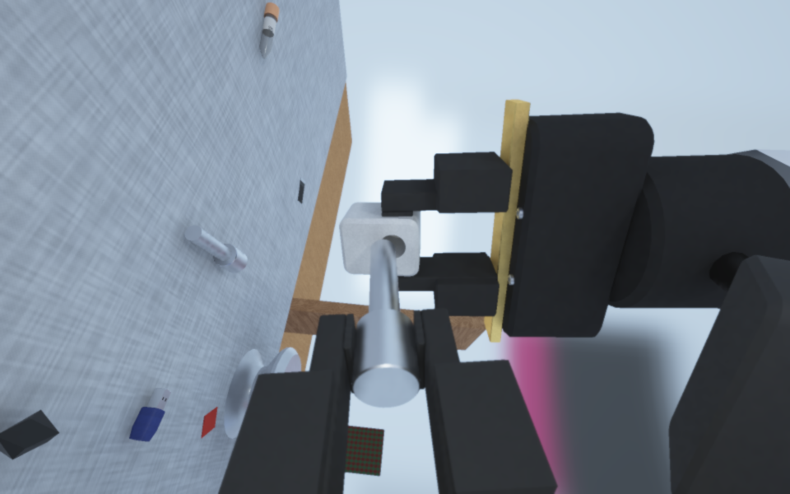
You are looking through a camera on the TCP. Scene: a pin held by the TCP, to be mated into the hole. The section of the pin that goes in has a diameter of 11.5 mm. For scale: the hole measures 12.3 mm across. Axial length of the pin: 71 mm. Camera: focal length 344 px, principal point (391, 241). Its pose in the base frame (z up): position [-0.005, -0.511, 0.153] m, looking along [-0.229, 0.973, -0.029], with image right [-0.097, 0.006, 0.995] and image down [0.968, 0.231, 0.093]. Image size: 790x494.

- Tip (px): (383, 249)
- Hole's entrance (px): (392, 246)
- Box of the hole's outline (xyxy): [379, 235, 405, 258]
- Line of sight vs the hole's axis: 28°
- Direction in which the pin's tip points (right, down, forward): [-0.03, -0.53, 0.85]
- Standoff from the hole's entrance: 2.0 mm
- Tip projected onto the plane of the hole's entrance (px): (383, 247)
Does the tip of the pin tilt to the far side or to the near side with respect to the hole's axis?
Near side
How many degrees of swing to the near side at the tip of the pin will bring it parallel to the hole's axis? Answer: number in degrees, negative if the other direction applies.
-3
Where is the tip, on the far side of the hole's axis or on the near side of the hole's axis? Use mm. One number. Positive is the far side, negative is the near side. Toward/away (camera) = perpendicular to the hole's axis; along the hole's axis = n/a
+1.8
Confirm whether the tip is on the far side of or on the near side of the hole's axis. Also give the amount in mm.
1.8 mm to the far side
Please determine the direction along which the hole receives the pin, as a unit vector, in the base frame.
[-0.64, 0.76, 0.06]
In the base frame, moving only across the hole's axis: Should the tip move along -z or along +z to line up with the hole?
+z
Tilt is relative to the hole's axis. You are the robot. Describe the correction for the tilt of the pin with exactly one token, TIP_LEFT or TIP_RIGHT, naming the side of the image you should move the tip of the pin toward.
TIP_RIGHT
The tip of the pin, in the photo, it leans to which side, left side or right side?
left
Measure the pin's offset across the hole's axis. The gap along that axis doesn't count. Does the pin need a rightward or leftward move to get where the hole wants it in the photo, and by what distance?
Rightward, 3.8 mm
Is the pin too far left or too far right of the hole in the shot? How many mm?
Left, 3.8 mm
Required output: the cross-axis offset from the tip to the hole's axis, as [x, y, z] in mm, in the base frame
[-0.7, -0.9, 4.1]
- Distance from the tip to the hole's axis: 4.2 mm
